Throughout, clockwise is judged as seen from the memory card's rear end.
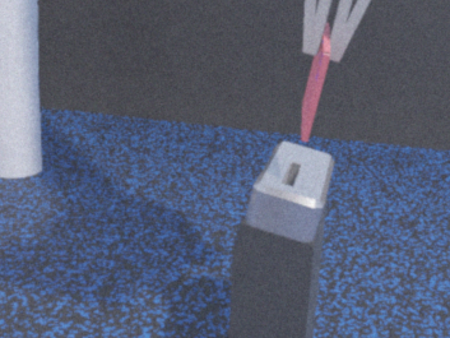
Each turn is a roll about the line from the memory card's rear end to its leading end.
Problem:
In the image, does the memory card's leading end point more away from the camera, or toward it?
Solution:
Away

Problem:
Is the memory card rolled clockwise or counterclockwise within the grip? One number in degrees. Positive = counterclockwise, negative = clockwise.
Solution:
10
